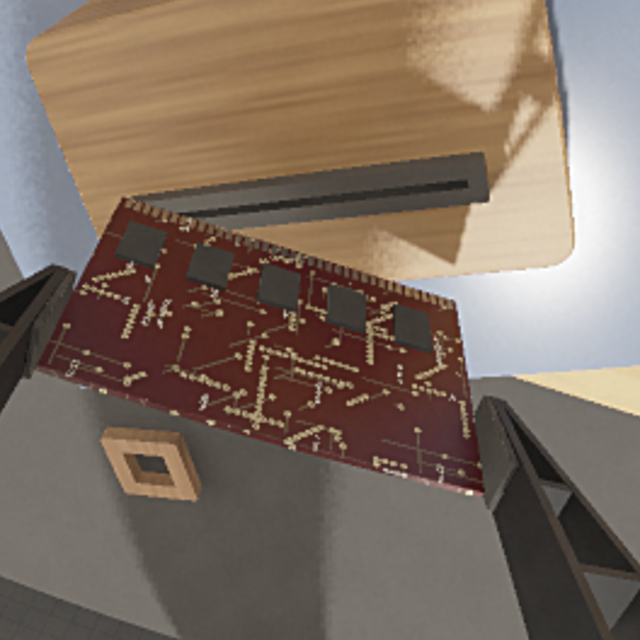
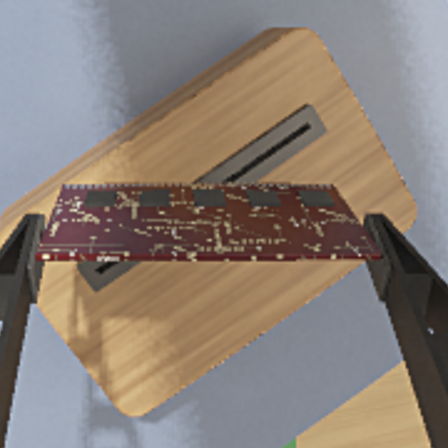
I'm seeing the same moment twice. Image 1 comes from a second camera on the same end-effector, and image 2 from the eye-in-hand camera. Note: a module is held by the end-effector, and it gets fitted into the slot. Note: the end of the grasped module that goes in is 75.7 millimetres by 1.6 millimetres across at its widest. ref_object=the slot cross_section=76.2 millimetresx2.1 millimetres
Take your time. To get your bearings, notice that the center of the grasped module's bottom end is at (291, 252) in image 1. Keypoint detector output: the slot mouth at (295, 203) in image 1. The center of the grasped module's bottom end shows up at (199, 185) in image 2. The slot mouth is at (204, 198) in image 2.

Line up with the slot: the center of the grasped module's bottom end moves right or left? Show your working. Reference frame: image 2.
Leading end at (199, 185), slot at (204, 198)
Gap along the axis ≈ 9.7 mm
Pushed straight in, it lands at (192, 180)
Its miss has a component of 12.0 px left
Scale that way ≈ 3.38 px/mm
Offset = 12.0 / 3.38 = 3.6 mm
Answer: Right
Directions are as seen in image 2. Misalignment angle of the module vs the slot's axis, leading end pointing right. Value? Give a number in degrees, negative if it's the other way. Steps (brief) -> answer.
Leading end at (199, 185)
50 mm back along its center line: (209, 247)
If it were straight, that would be at (243, 224)
The difference has a component of 33.3 px left
At about 4.39 px/mm, that's 33.3 / 4.39 = 7.6 mm
Its rear end leans asin(7.6 / 50) = 9° that way, so its leading end points right
Answer: 9
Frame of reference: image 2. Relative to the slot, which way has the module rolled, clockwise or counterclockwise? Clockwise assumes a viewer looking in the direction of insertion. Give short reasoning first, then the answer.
Across its leading end, its midline runs from (68, 186) to (327, 186)
Matched to the slot, that would run from (92, 253) to (309, 116)
So it's rolled about 33° clockwise
Answer: Clockwise
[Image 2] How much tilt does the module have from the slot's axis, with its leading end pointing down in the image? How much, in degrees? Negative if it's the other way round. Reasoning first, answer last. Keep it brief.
Leading end at (199, 185)
50 mm back along its center line: (209, 247)
If it were straight, that would be at (243, 224)
The difference has a component of 22.9 px down in the image
At about 4.39 px/mm, that's 22.9 / 4.39 = 5.2 mm
Its rear end leans asin(5.2 / 50) = 6° that way, so its leading end points up in the image
Answer: -6
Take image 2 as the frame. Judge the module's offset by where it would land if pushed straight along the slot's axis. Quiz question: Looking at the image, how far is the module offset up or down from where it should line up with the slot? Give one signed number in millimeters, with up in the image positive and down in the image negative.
+5.4 mm
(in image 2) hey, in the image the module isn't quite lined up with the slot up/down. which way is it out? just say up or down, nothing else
up
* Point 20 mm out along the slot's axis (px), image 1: (270, 254)
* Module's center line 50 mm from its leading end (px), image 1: (270, 412)
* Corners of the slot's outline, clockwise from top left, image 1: (146, 216), (461, 180), (463, 188), (149, 224)
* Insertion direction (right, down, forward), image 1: [0.27, -0.53, 0.81]
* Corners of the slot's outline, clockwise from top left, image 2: (97, 268), (304, 124), (308, 130), (101, 273)
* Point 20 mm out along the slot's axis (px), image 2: (219, 212)
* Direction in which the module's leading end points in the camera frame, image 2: [0.01, -0.33, 0.94]
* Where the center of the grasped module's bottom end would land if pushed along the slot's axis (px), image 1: (302, 228)
